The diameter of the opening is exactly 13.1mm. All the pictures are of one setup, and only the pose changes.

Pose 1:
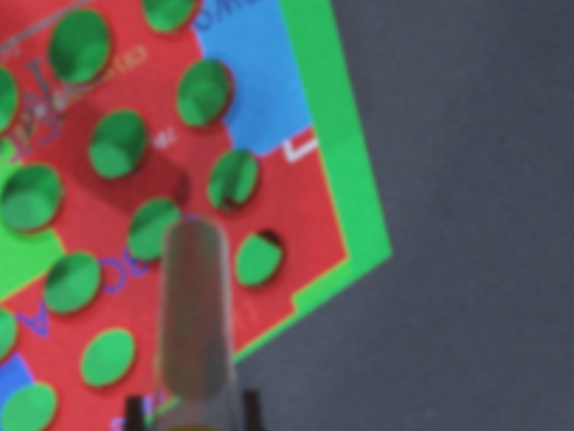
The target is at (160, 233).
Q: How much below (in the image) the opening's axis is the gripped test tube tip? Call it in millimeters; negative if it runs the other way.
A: -2.3
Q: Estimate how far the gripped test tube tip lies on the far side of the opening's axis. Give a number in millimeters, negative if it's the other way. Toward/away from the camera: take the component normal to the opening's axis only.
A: +0.1
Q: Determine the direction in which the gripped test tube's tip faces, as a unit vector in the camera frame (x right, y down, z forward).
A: [-0.06, -0.56, 0.83]

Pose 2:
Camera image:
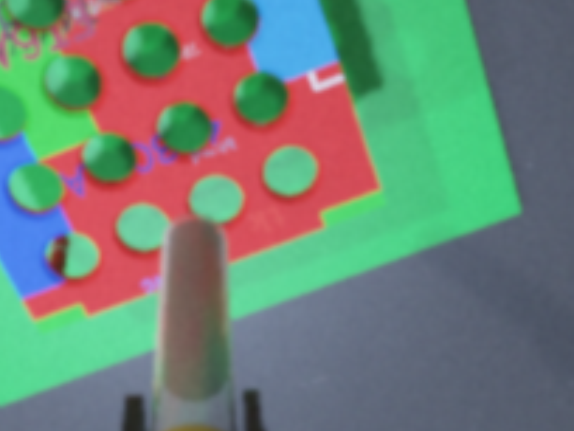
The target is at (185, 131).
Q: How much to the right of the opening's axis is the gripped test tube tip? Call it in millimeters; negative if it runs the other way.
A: +0.6
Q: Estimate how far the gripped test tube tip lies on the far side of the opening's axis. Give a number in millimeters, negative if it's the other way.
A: -3.9
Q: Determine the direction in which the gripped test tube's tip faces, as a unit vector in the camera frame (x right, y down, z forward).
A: [-0.06, -0.56, 0.83]

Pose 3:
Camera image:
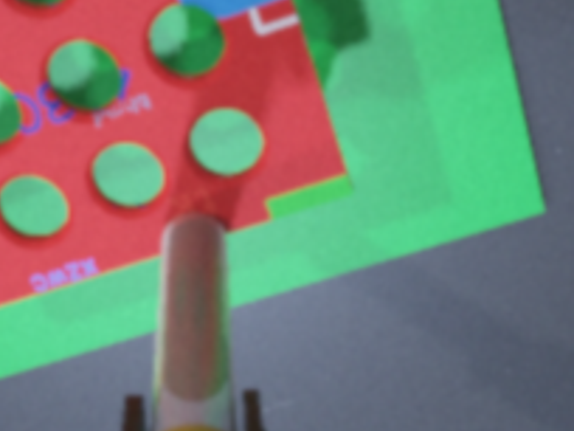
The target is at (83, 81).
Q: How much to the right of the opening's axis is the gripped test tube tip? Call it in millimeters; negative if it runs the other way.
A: +25.1
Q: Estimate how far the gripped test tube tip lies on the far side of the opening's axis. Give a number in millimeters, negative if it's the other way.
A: +23.6
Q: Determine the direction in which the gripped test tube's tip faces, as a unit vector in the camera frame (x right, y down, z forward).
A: [-0.06, -0.56, 0.83]

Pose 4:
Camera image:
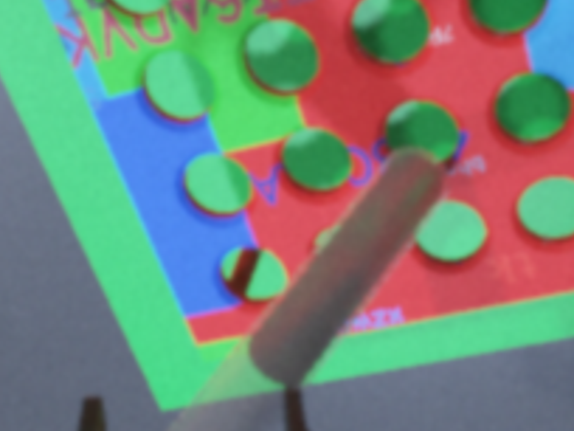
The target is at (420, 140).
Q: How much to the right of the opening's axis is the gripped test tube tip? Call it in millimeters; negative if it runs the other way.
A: +1.0
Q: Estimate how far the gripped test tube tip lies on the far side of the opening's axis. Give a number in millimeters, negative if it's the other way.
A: +4.7
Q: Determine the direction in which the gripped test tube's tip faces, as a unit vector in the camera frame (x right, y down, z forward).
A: [0.49, -0.69, 0.54]

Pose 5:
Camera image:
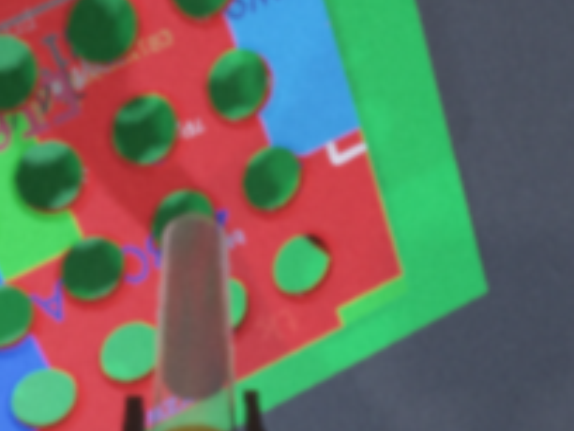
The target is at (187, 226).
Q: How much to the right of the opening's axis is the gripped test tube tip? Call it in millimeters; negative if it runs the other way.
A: 0.0
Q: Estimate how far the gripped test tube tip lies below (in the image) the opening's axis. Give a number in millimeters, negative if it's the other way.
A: +1.7
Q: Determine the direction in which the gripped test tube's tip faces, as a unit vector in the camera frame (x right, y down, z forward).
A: [-0.06, -0.56, 0.83]

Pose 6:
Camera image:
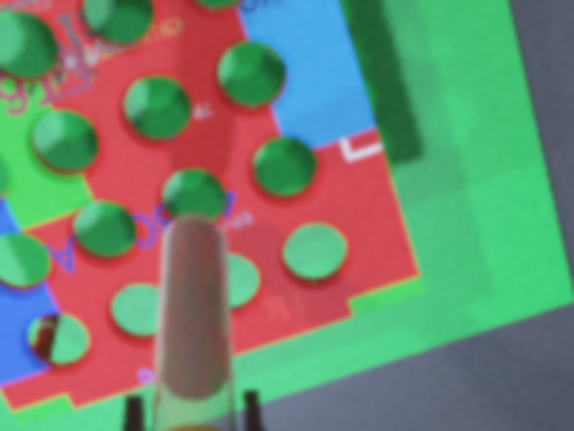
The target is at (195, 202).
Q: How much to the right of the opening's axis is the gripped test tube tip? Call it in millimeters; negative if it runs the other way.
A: 0.0
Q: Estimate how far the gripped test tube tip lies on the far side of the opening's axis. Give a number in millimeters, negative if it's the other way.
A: 0.0
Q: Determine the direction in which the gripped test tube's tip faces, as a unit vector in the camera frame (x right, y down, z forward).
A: [-0.06, -0.56, 0.83]

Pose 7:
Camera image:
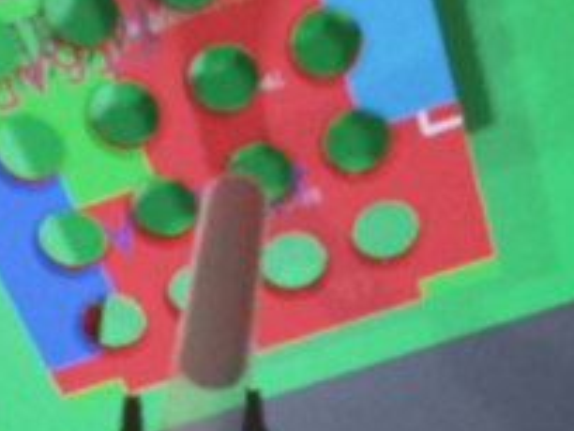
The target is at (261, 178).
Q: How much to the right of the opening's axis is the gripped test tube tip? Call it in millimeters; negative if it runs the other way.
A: -4.6
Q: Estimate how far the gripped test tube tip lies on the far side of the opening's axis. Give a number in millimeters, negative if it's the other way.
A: -0.5
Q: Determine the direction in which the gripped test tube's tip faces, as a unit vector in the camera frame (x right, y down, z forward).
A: [0.05, -0.67, 0.74]
